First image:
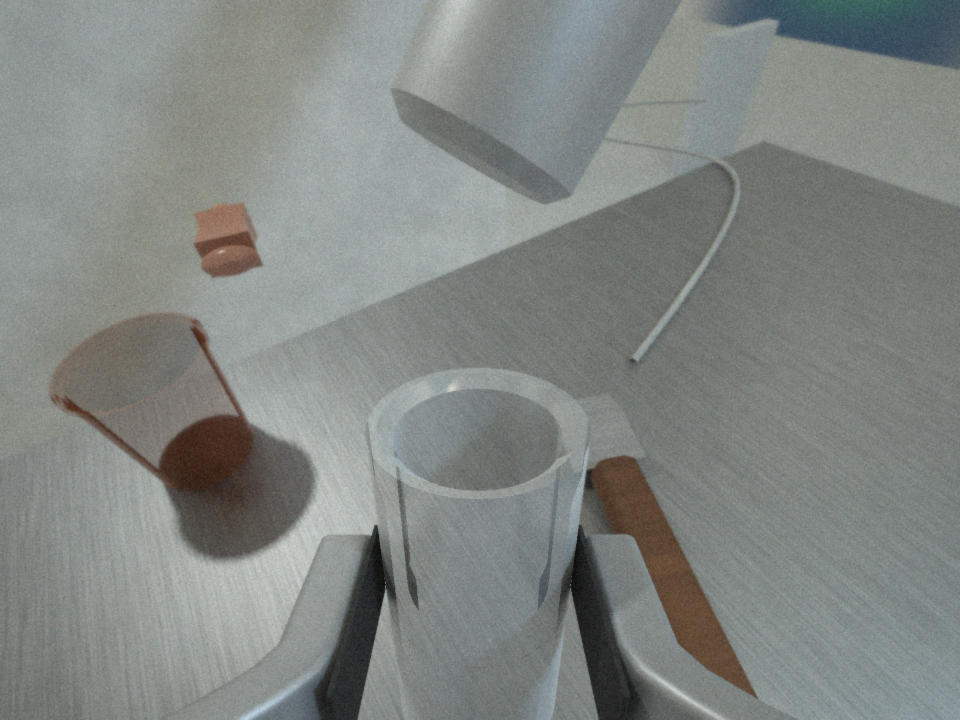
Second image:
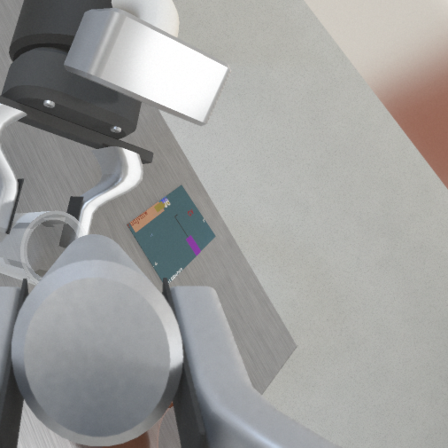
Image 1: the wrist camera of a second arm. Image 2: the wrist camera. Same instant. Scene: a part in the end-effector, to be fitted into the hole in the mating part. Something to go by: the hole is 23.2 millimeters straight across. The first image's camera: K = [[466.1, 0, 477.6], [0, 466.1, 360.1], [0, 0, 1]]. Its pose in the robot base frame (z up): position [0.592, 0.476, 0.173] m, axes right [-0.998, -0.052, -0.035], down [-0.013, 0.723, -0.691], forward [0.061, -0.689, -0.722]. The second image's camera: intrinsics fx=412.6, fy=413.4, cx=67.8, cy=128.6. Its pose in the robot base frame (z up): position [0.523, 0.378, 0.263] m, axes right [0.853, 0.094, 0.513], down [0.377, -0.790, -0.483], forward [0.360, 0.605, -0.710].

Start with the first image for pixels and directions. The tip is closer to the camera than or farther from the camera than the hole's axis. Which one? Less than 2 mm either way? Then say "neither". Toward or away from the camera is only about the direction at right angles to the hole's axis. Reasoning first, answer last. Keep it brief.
The first image: tip at (475, 163), hole at (478, 419)
The second image: tip at (94, 269), hole at (56, 249)
Let g be the gap along the axis, d the offset away from the first image's camera, and s the offset to the right in the first image
s ≈ -0.3 mm
In the first image it looks 28.9 mm out along the axis: 0.82 g + 0.57 d = 28.9
In the second image it looks 4.9 mm across the axis (down is positive): 1.0 d - 0.09 s = 4.9
Solving: g = 31.9 mm, d = 4.9 mm
=> Farther
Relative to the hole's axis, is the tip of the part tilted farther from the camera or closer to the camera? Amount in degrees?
9° closer
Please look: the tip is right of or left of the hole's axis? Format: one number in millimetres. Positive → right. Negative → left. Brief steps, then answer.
Tip at (475, 163), hole at (478, 419)
Gap along the axis ≈ 31.8 mm
Pushed straight in, it lands at (475, 400)
Its miss has a component of 2.3 px left
Scale that way ≈ 7.12 px/mm
Offset = 2.3 / 7.12 = 0.3 mm
=> -0.3
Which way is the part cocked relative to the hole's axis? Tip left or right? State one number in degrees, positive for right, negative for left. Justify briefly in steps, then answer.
Tip at (475, 163)
10 mm back along its center line: (518, 75)
If it were straight, that would be at (474, 59)
The difference has a component of 44.6 px right
At about 9.42 px/mm, that's 44.6 / 9.42 = 4.7 mm
Its rear end leans asin(4.7 / 10) = 28° that way, so its tip points left
=> -28
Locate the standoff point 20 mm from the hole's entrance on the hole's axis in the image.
(478, 276)
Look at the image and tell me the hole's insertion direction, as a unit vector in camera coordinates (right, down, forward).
[0.00, 0.89, 0.46]
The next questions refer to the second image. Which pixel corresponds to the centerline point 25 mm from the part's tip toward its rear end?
(94, 282)
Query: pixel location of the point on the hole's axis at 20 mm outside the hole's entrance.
(79, 252)
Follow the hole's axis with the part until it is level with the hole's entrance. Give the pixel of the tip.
(54, 262)
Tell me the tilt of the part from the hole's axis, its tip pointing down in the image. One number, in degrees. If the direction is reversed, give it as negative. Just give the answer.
-6
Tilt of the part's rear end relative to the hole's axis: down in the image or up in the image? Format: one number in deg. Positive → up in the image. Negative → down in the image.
-6
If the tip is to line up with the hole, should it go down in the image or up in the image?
Up
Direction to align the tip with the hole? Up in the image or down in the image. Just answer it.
Up
